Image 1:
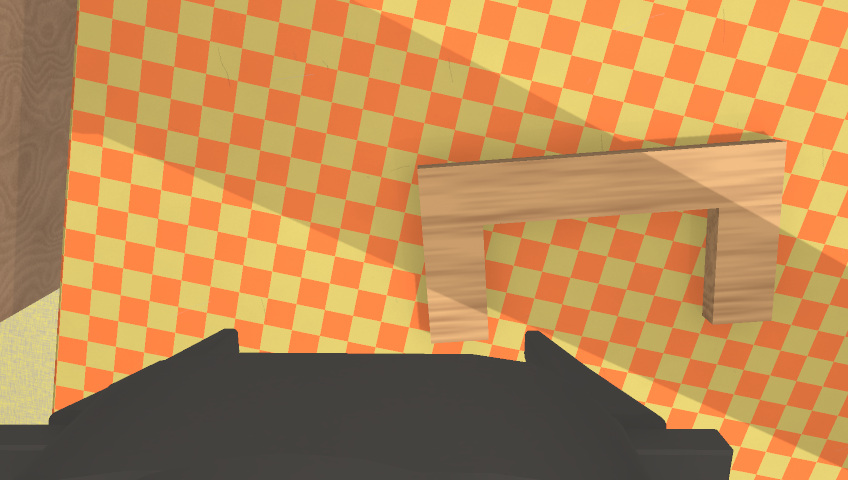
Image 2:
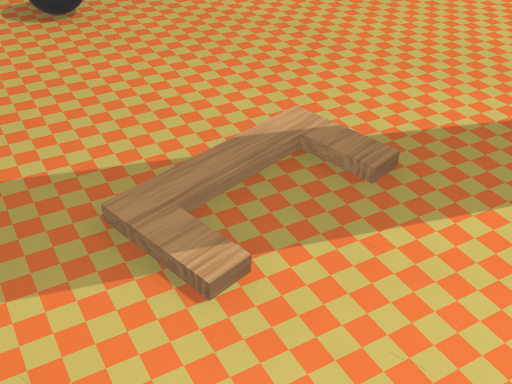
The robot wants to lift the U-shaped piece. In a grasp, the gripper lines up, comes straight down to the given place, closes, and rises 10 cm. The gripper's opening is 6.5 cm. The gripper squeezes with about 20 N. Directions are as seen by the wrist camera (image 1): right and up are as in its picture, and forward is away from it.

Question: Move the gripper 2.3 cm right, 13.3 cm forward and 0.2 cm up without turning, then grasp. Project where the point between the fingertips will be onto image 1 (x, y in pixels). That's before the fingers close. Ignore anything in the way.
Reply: (453, 286)

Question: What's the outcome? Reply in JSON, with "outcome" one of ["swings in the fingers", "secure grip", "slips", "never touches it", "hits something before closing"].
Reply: {"outcome": "secure grip"}

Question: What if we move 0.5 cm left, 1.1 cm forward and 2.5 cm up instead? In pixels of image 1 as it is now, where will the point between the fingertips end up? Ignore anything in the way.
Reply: (365, 231)

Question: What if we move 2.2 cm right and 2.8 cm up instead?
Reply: (476, 217)
